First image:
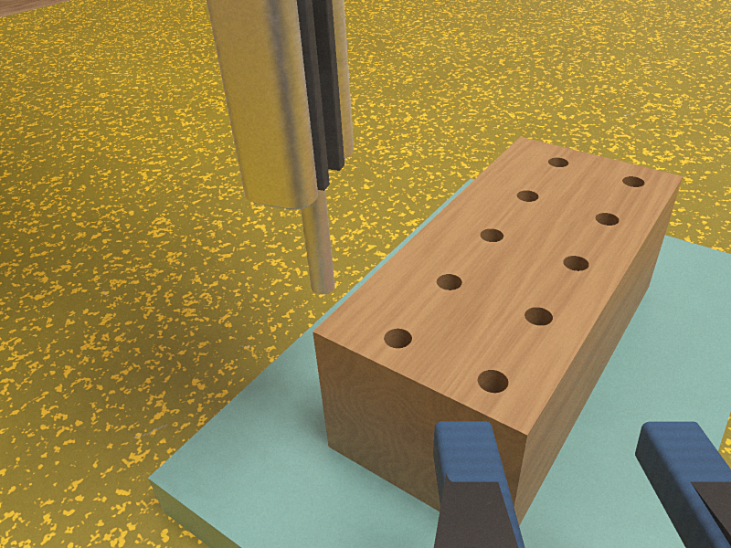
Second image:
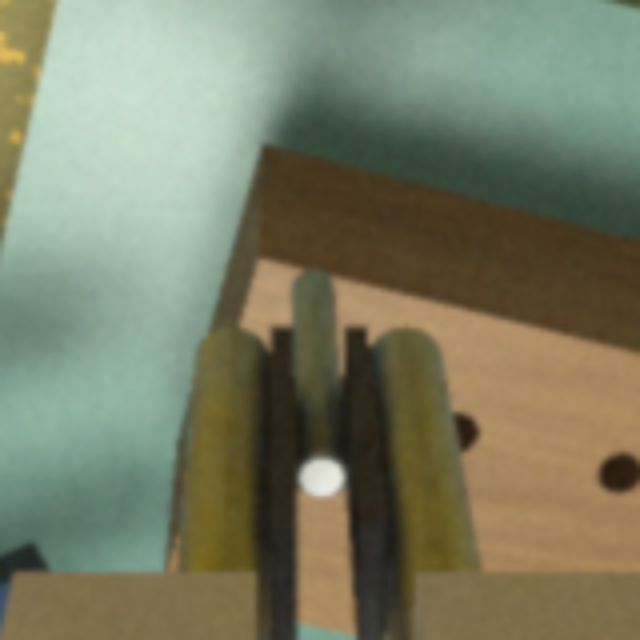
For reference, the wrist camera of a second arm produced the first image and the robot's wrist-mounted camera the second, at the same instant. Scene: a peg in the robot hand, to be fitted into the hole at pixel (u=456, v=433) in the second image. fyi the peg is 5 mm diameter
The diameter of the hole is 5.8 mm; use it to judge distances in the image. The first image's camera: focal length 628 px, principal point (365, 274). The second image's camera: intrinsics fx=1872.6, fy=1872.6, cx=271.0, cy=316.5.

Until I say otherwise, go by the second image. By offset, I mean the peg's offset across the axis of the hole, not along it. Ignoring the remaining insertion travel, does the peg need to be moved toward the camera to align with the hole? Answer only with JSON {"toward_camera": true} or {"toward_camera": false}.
{"toward_camera": false}
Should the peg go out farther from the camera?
Yes
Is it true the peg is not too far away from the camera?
Yes
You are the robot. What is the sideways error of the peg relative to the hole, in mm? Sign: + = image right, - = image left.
-15 mm
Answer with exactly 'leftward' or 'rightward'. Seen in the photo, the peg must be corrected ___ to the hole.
rightward
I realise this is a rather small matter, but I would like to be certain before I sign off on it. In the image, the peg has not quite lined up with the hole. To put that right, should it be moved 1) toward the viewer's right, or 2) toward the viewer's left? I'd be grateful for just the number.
1
